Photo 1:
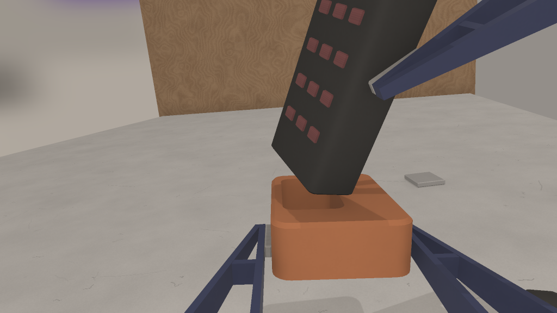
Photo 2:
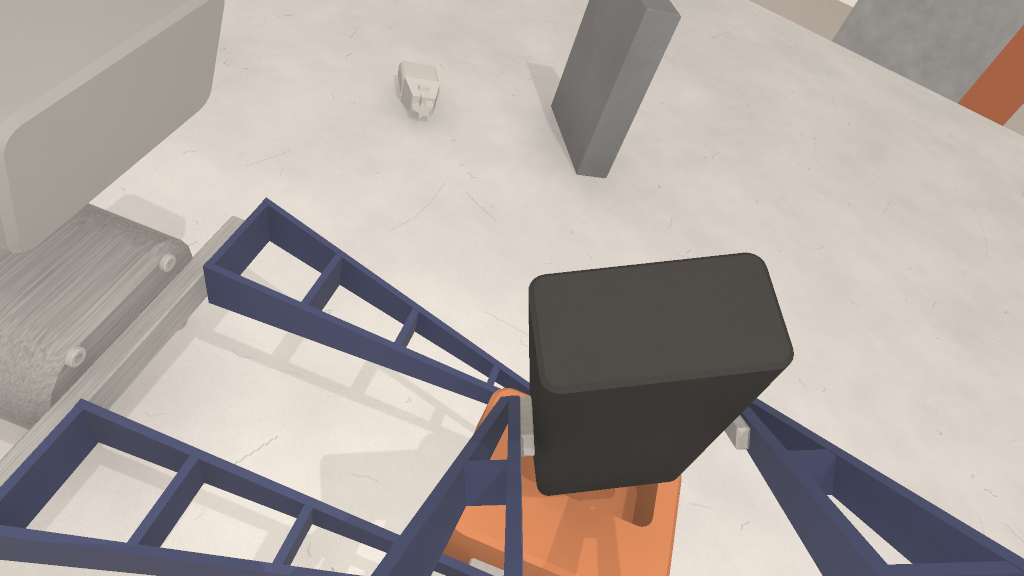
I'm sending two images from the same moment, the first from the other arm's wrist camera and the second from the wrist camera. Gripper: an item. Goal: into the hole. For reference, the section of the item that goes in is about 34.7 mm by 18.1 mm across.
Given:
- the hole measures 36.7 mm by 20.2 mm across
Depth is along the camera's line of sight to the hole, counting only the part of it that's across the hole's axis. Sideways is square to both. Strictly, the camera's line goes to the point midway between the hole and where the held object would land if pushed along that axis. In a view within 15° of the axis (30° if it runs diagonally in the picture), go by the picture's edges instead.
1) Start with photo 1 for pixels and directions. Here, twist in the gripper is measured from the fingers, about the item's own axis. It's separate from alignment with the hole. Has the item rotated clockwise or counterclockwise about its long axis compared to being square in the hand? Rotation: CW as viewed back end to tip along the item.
counterclockwise
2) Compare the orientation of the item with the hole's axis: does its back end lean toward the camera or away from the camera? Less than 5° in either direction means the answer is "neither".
toward
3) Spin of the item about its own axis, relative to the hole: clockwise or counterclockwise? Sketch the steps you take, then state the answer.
Across its tip, its midline runs from x=288, y=167 to x=327, y=170
Matched to the hole, that would run from x=286, y=162 to x=330, y=175
So it's rolled about 25° counterclockwise
Final answer: counterclockwise
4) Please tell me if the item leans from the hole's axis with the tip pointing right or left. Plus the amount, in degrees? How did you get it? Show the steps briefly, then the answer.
Tip at x=308, y=169
50 mm back along its center line: x=360, y=29
If it were straight, that would be at x=307, y=23
The difference has a component of 51.5 px right
At about 3.15 px/mm, that's 51.5 / 3.15 = 16.3 mm
Its back end leans asin(16.3 / 50) = 19° that way, so its tip points left
Final answer: 19° left
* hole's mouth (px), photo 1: x=309, y=191
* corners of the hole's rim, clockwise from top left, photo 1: x=280, y=179, x=329, y=177, x=346, y=208, x=282, y=210
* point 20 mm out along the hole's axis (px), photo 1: x=308, y=137
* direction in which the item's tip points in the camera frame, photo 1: [-0.29, 0.87, 0.39]
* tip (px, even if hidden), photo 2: x=603, y=451
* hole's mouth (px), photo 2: x=590, y=467
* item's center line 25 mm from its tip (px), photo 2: x=614, y=424
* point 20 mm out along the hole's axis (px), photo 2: x=621, y=430
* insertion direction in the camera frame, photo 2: [-0.27, 0.62, 0.73]
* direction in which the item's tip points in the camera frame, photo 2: [0.03, 0.45, 0.89]
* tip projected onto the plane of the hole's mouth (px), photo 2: x=590, y=466
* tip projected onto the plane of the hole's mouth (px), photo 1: x=308, y=191
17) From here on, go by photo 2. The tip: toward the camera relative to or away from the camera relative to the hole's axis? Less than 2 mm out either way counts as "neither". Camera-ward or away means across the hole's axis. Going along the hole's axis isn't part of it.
neither
